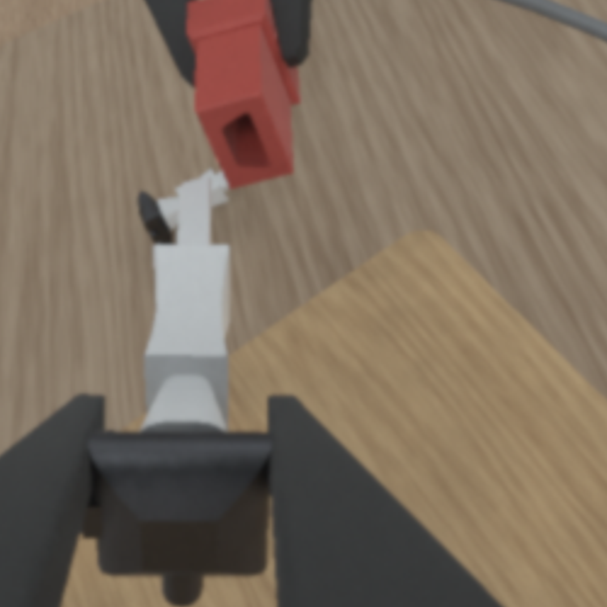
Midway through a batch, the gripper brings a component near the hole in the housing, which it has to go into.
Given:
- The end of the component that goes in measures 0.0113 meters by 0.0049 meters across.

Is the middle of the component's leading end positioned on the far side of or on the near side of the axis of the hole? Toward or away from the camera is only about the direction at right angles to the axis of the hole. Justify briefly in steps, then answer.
Tip at (196, 201), hole at (244, 143)
Gap along the axis ≈ 1.4 mm
Pushed straight in, it lands at (196, 195)
Its miss has a component of 53.2 px to the far side
Scale that way ≈ 4.82 px/mm
Offset = 53.2 / 4.82 = 11.0 mm
Answer: Far side

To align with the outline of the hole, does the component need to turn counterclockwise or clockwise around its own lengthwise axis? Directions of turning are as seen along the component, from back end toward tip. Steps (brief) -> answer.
Across its tip, its midline runs from (181, 201) to (210, 202)
Matched to the hole, that would run from (182, 205) to (210, 198)
So it's rolled about 19° clockwise
Answer: Counterclockwise

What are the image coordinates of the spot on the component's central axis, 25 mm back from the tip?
(190, 323)

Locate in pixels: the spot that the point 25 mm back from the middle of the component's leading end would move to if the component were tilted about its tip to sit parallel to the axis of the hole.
(190, 323)

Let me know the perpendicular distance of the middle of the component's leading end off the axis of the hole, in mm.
13.3
